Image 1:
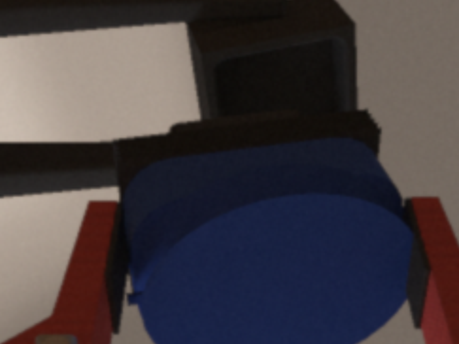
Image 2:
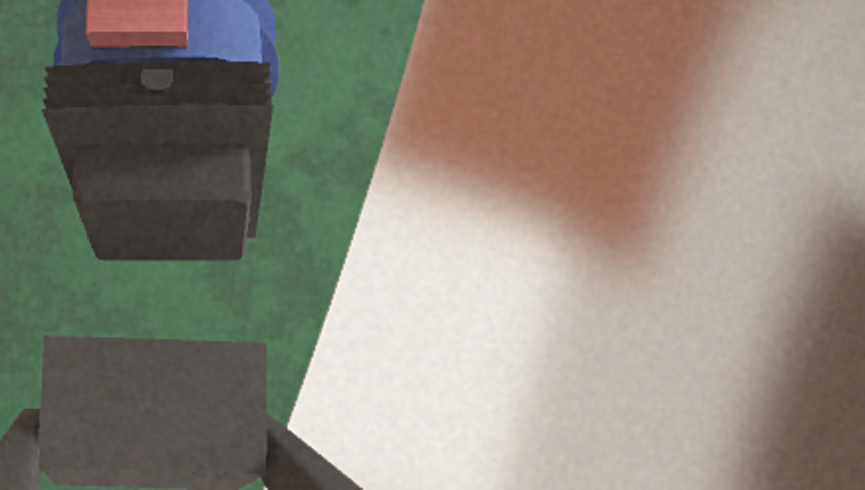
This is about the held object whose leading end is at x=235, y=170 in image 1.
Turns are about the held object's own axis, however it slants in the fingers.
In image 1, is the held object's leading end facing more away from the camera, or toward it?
Away
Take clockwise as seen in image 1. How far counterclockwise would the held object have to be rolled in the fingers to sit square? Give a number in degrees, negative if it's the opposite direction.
0
